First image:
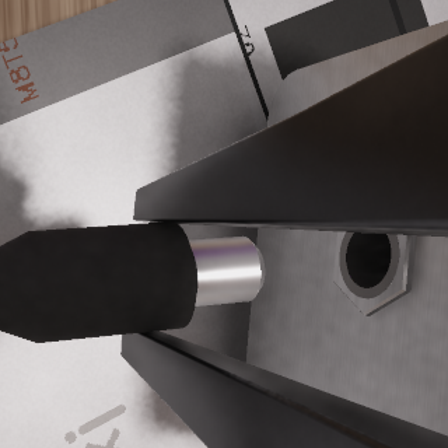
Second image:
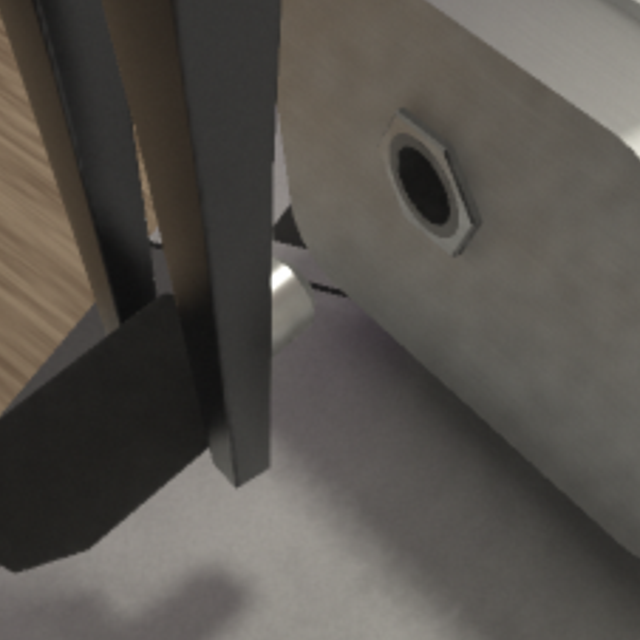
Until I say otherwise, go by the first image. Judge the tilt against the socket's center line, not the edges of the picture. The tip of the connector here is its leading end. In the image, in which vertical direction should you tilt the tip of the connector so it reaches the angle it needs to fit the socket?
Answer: Down
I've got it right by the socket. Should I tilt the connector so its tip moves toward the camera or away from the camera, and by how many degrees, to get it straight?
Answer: Tip away from the camera, 4°
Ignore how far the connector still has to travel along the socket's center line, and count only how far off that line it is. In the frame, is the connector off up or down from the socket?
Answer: down
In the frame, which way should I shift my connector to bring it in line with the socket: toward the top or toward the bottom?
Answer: top
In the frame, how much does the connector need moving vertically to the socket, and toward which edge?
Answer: 3.8 mm, toward the top edge
